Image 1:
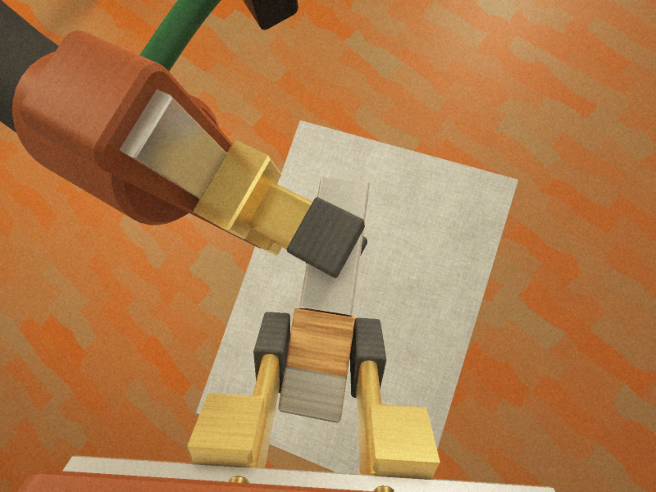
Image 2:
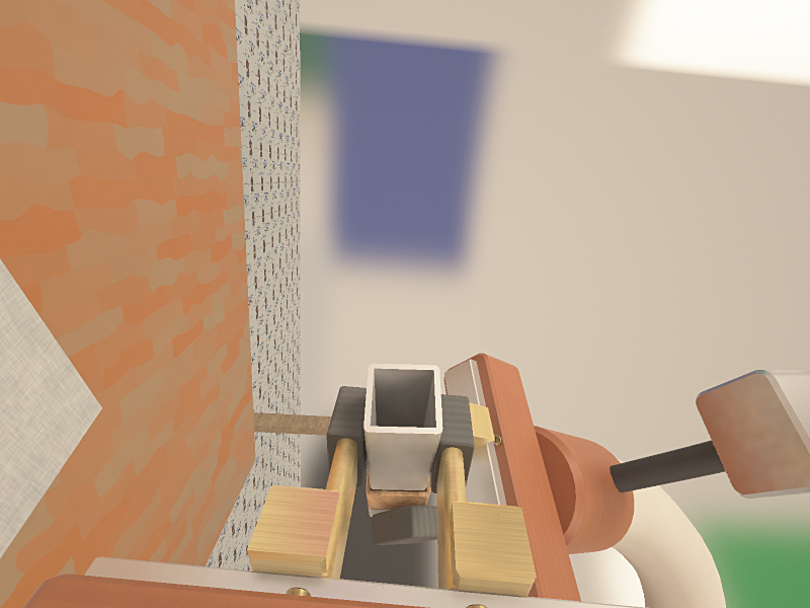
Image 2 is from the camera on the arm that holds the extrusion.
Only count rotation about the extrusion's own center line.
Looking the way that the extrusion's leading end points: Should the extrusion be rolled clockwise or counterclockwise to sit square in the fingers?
Clockwise
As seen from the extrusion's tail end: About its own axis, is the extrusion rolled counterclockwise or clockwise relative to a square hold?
Counterclockwise
